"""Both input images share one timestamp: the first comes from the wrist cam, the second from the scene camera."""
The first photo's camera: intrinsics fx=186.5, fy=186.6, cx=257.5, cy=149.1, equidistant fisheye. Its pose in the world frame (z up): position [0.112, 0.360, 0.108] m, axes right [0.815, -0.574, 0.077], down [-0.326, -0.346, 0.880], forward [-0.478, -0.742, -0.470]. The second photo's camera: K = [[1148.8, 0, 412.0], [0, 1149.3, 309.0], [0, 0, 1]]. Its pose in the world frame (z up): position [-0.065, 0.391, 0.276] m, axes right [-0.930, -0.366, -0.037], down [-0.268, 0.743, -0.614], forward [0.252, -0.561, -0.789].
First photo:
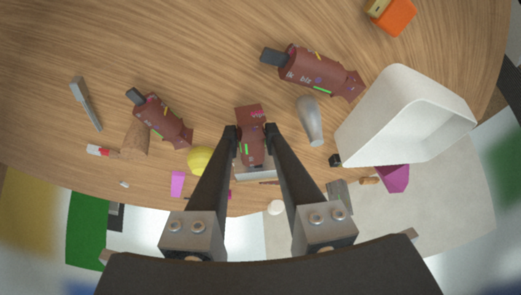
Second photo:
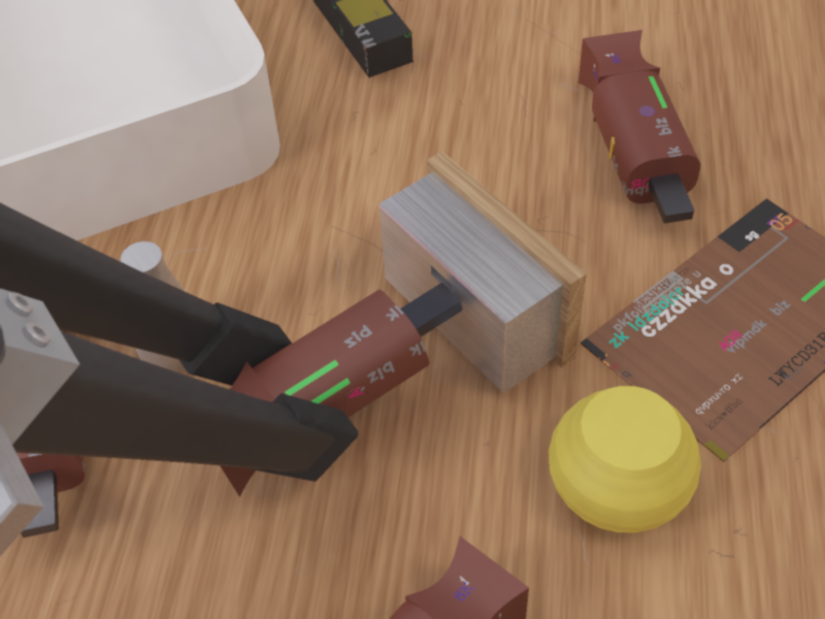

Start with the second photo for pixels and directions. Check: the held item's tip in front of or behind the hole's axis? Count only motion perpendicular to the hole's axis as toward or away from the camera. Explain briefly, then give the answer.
The second photo: tip at [452, 295], hole at [441, 279]
The first photo: tip at [253, 165], hole at [258, 166]
Let g be the gap along the axis, d the offset away from the second photo's camera, and s the offset downward in the second photo
s ≈ 5.3 mm
In the second photo it looks -0.1 mm out along the axis: 0.92 g + 0.39 d = -0.1
In the first photo it looks -5.4 mm across the axis (right is positive): 0.63 d - 0.77 s = -5.4
Solving: g = 0.8 mm, d = -2.1 mm
Answer: in front
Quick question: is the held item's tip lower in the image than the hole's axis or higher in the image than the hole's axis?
lower
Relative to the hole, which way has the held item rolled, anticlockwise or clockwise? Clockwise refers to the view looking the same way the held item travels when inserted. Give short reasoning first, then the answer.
Across its tip, its midline runs from [443, 287] to [461, 304]
Matched to the hole, that would run from [443, 285] to [462, 306]
So it's rolled about 9° anticlockwise
Answer: anticlockwise
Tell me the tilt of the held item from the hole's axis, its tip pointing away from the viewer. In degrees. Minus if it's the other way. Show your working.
Tip at [452, 295]
30 mm back along its center line: [362, 353]
If it were straight, that would be at [365, 352]
The difference has a component of 4.9 px away from the viewer
At about 1.14 px/mm, that's 4.9 / 1.14 = 4.3 mm
Its back end leans asin(4.3 / 30) = 8° that way, so its tip points toward the viewer
Answer: -8
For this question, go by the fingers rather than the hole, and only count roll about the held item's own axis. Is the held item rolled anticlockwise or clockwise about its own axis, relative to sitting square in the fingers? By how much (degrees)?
anticlockwise, 9 degrees
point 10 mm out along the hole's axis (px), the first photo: [257, 162]
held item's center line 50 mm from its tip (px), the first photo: [251, 136]
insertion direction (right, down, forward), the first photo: [0.09, 0.46, 0.88]
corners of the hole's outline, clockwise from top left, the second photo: [430, 264], [452, 285], [453, 295], [431, 274]
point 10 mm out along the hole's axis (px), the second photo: [413, 298]
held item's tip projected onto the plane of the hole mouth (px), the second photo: [454, 294]
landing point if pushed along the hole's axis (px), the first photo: [253, 165]
